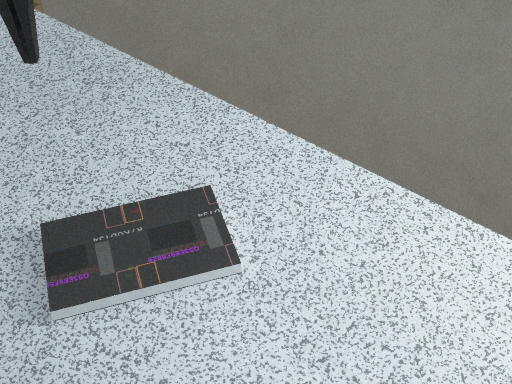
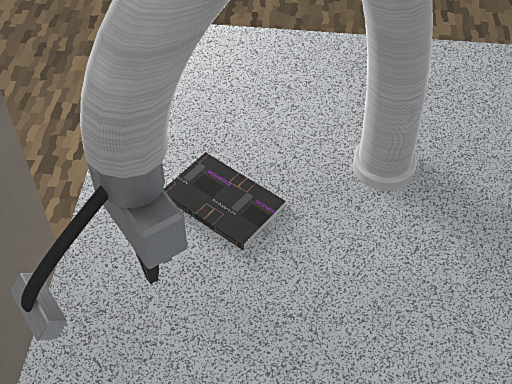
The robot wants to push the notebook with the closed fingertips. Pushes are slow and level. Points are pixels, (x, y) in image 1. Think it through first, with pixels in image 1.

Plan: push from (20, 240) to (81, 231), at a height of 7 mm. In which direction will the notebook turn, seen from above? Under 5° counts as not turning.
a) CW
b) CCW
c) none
Center of mass: (138, 247)
Looking along the push, its line passes 28 mm left of the center of mass.
Pushing on the left turns it clockwise.
Answer: a
